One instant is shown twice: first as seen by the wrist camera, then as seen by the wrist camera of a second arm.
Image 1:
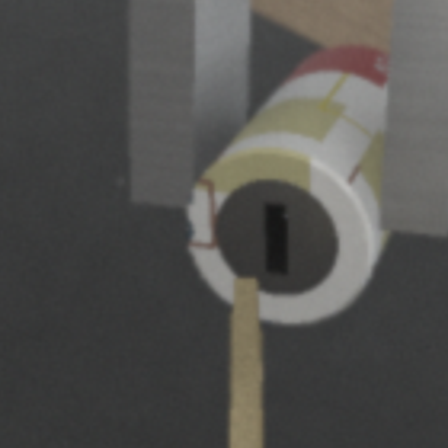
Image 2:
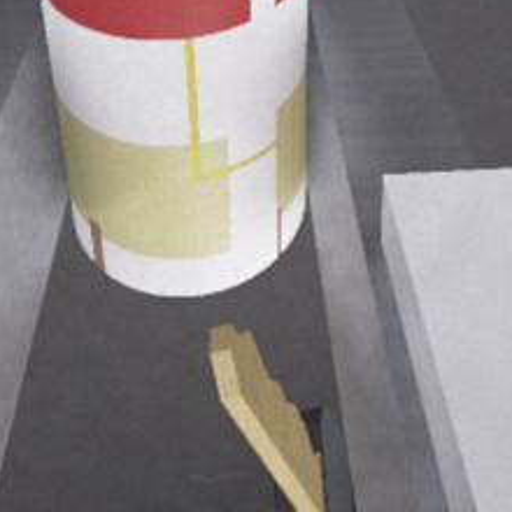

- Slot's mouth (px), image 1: (276, 239)
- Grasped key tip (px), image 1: (247, 295)
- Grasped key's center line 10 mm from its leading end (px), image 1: (247, 360)
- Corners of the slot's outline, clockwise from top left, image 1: (264, 201), (287, 204), (288, 275), (265, 272)
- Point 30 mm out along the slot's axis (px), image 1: (178, 385)
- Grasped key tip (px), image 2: (220, 338)
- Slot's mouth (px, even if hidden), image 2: (189, 196)
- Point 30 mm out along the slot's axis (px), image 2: (204, 401)
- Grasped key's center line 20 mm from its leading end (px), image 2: (280, 432)
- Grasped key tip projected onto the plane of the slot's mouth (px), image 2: (213, 215)
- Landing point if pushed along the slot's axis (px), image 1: (295, 222)

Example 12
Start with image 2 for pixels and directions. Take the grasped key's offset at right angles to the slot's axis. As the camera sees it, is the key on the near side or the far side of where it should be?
the near side

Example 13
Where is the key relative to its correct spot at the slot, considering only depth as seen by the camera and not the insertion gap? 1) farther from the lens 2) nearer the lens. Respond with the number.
2

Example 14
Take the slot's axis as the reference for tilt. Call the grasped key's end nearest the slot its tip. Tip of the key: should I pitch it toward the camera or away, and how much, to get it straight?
Away, 5°

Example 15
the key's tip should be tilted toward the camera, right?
no

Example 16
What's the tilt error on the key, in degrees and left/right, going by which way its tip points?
18° left

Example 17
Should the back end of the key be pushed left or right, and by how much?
Left, 18°

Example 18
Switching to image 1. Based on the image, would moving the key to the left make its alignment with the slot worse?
No
